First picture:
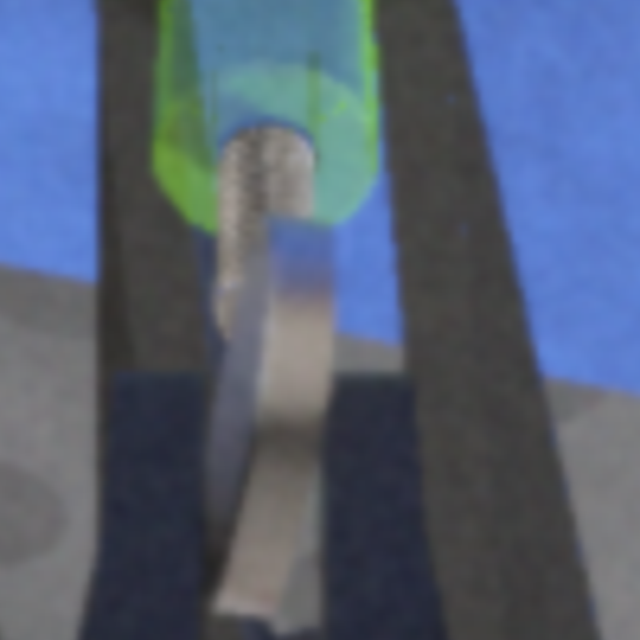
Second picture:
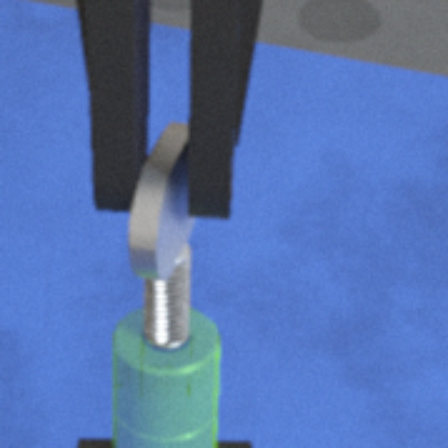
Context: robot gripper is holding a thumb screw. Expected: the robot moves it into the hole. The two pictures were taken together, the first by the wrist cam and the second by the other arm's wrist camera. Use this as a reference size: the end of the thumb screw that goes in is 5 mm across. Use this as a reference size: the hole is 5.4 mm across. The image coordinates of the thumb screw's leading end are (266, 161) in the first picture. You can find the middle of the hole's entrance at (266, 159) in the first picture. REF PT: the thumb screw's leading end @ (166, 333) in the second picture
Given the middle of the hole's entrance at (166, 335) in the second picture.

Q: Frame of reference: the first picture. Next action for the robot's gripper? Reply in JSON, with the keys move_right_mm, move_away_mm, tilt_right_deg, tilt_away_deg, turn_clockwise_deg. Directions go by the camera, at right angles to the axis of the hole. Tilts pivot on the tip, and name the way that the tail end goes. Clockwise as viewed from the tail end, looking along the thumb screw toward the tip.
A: {"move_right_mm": 0.0, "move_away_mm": 0.0, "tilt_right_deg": 0, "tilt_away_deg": 0, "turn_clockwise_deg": 0}
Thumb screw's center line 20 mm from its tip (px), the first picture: (265, 462)
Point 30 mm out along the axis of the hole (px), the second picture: (170, 87)
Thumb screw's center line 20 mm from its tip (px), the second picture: (168, 173)
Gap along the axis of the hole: 0.2 mm
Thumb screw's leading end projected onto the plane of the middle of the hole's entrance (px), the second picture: (166, 335)
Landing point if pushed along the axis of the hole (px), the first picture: (266, 159)
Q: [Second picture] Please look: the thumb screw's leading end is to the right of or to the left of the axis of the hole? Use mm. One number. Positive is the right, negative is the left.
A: 0.0
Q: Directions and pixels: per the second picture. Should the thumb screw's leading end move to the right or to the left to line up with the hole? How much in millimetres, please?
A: 0.0 mm
